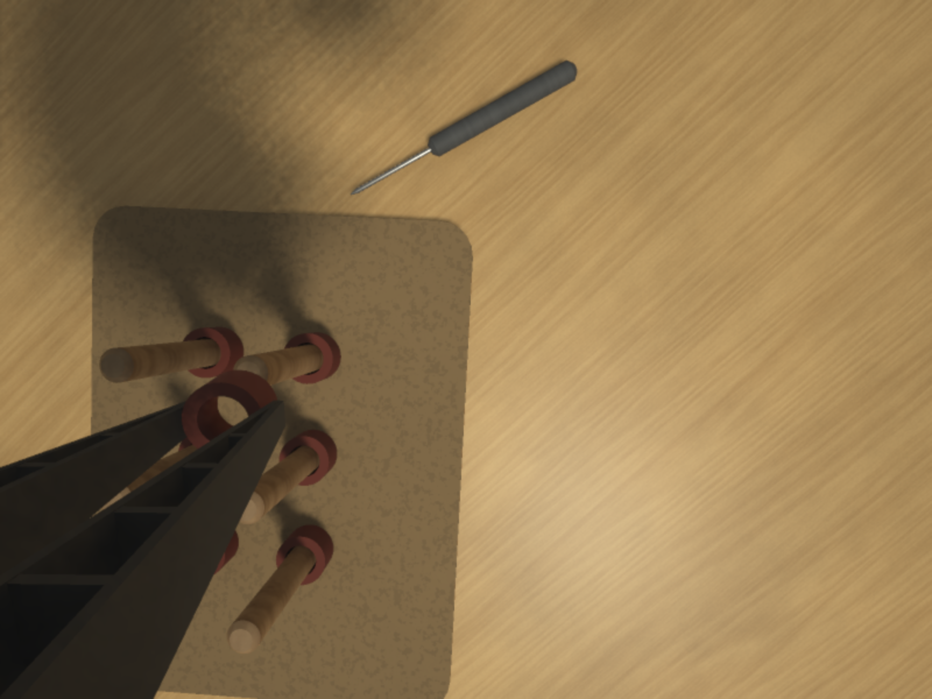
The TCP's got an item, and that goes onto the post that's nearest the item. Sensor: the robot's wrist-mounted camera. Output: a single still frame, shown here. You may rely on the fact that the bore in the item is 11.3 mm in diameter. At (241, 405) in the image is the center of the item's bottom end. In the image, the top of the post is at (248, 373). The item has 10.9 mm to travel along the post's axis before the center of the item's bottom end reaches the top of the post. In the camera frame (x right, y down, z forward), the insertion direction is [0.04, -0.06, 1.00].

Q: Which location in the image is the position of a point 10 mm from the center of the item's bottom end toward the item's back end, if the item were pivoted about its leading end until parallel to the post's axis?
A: (221, 412)
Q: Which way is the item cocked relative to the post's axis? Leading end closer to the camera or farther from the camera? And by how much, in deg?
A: 1.8 degrees farther
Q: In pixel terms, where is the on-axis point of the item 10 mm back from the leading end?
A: (225, 418)
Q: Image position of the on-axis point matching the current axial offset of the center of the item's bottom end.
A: (228, 378)
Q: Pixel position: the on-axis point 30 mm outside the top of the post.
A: (186, 389)
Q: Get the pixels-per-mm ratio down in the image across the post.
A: 3.9
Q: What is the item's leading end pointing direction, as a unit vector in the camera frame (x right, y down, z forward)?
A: [-0.04, -0.21, 0.98]
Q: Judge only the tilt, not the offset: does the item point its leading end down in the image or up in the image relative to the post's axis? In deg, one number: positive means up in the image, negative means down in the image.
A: 9.2
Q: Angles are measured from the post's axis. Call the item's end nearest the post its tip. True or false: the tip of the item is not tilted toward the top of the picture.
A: False
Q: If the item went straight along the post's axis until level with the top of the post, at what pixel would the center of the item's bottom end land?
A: (259, 398)
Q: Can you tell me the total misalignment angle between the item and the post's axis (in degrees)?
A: 9.3
